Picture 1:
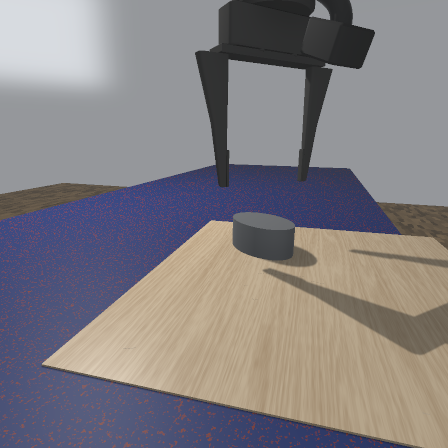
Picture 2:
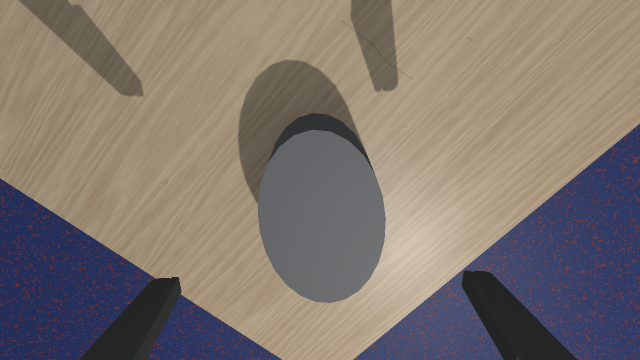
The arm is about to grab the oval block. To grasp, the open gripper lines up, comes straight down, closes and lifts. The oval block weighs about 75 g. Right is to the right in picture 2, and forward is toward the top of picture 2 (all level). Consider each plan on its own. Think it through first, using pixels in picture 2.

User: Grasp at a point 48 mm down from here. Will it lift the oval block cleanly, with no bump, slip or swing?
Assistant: Open fingertips: [219, 211] and [420, 207]
Their height above the table: 17 mm
Way in: clear.
The fingers overlap it by 12 mm from their tips.
Width at the pads: 48 mm
Once gripped, the pads press on it head-on.
Weight: about 75 g
Center of mass: [321, 208], 1 mm horizontally from the middle of where it's gripped
The pads can hold that.
Answer: Yes

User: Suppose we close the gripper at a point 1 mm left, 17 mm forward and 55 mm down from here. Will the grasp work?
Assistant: Open fingertips: [216, 167] and [417, 163]
Their height above the table: 11 mm
Way in: clear.
The fingers overlap it by 18 mm from their tips.
Width at the pads: 43 mm
Once gripped, the pads press on it about 15° from head-on.
Weight: about 75 g
Center of mass: [321, 208], 18 mm horizontally from the middle of where it's gripped
The pads can hold that.
Answer: Yes.
